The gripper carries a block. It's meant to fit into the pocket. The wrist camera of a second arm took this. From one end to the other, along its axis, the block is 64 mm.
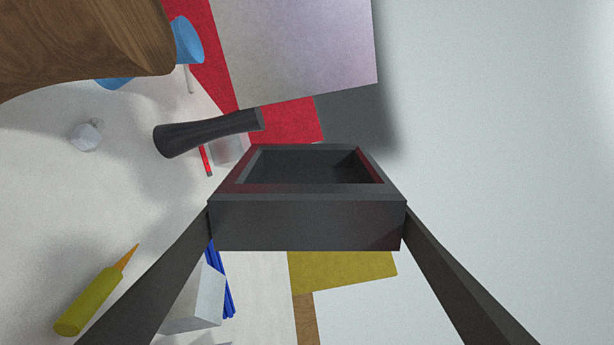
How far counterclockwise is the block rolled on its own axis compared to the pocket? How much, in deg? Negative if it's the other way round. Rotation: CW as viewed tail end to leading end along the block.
0

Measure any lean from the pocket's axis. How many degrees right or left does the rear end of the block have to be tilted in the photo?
11° right.

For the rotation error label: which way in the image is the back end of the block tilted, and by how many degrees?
Left, 11°

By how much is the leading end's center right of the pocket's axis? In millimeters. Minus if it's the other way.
-1.0

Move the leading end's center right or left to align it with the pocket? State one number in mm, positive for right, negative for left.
1.0

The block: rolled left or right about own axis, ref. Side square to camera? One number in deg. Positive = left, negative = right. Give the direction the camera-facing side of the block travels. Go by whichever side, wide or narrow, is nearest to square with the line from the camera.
1

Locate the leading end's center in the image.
(307, 91)

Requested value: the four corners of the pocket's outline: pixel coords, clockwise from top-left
(262, 146), (354, 146), (378, 181), (240, 181)

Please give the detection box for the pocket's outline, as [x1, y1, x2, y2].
[240, 146, 378, 181]

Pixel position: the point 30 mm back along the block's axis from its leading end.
(293, 18)

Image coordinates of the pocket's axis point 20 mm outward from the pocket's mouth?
(309, 119)

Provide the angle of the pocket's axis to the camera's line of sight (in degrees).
72°

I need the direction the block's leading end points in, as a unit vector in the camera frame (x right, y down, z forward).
[0.19, 0.91, 0.36]

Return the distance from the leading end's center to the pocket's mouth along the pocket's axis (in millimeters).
32.1 mm

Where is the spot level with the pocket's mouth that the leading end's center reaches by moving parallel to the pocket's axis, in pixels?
(307, 158)

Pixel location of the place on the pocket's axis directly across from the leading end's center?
(309, 92)
